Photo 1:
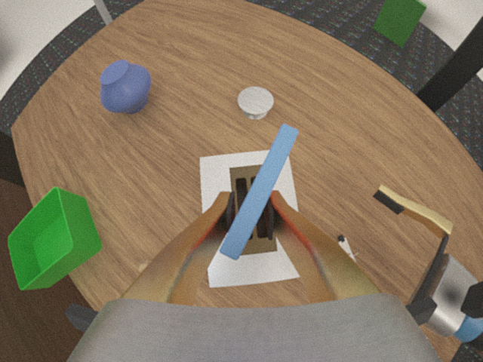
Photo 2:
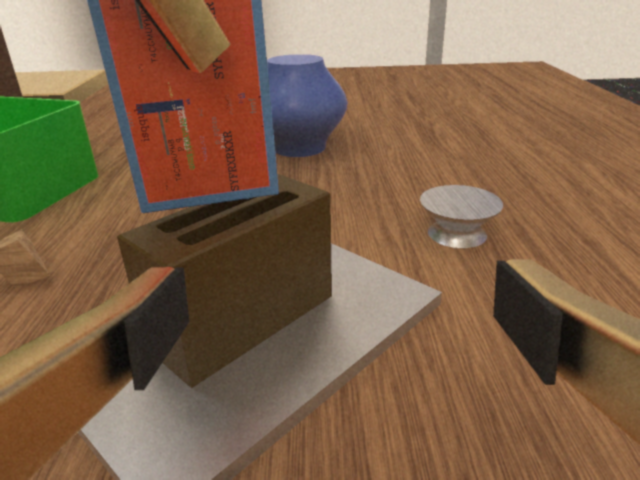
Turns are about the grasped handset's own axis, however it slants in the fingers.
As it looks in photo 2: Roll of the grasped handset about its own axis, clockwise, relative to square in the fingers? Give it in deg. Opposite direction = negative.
27
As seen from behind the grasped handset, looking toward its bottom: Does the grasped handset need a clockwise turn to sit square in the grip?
no
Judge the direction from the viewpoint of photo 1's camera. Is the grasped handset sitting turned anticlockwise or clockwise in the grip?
clockwise
